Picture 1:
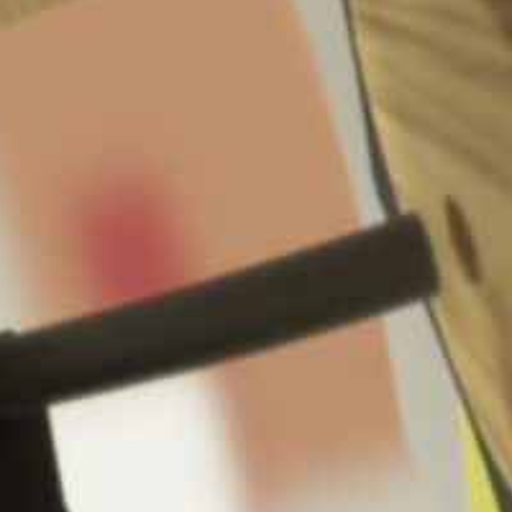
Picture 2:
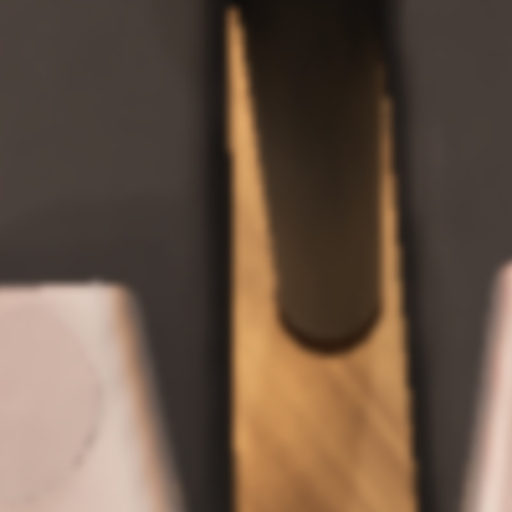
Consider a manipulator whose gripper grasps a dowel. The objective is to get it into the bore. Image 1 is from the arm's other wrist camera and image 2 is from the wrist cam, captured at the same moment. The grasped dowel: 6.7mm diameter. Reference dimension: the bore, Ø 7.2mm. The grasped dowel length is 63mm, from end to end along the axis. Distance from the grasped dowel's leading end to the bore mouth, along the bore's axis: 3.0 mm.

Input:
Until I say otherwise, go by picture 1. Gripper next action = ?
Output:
It's lined up and straight, so slide it straight in.
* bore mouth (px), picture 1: (462, 240)
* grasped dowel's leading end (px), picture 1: (426, 253)
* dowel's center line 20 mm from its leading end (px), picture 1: (180, 331)
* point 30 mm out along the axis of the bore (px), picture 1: (96, 366)
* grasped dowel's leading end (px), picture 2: (329, 278)
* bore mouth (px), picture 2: (329, 293)
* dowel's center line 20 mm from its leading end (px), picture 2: (320, 156)
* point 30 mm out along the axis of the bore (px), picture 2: (326, 129)
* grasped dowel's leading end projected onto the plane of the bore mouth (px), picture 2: (329, 292)
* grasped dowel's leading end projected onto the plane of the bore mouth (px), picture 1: (461, 239)
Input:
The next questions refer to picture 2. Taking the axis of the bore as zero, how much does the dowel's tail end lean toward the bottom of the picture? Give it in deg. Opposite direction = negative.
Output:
-2.4
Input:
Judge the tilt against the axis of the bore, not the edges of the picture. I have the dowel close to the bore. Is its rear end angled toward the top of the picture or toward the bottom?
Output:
Top
